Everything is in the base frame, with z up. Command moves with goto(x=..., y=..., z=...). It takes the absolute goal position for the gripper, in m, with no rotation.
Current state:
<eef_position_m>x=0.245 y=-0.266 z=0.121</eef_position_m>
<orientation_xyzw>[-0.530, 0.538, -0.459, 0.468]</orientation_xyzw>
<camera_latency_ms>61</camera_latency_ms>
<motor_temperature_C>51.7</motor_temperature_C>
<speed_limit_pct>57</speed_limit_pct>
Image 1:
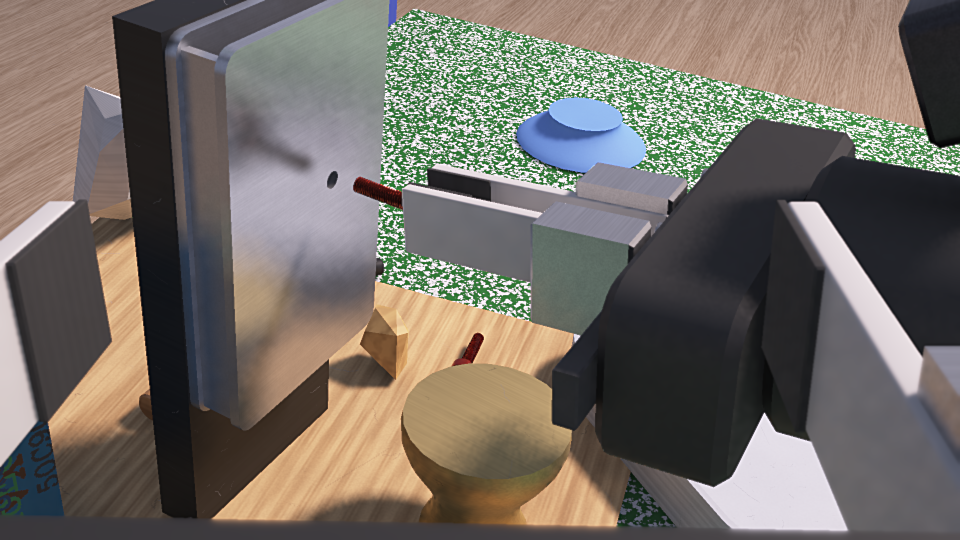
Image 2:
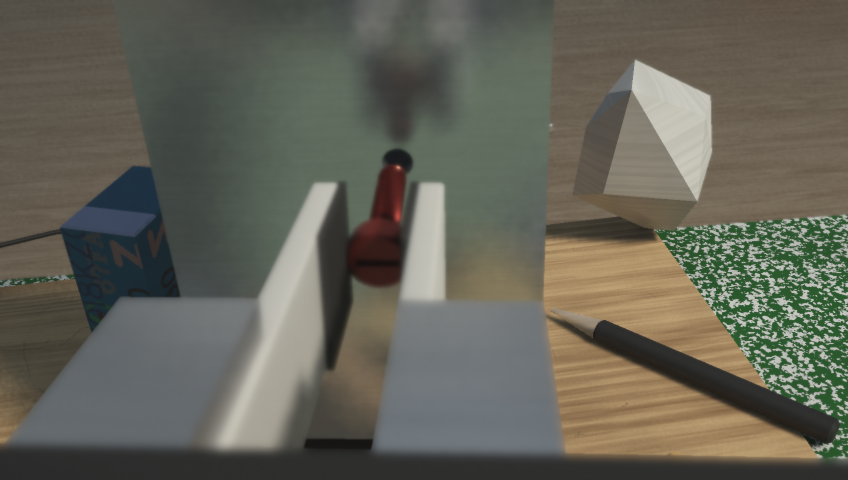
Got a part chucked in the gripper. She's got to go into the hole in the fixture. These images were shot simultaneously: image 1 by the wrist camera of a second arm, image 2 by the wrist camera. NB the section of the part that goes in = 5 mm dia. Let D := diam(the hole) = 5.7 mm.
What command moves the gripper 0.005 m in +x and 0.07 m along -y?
goto(x=0.250, y=-0.336, z=0.121)
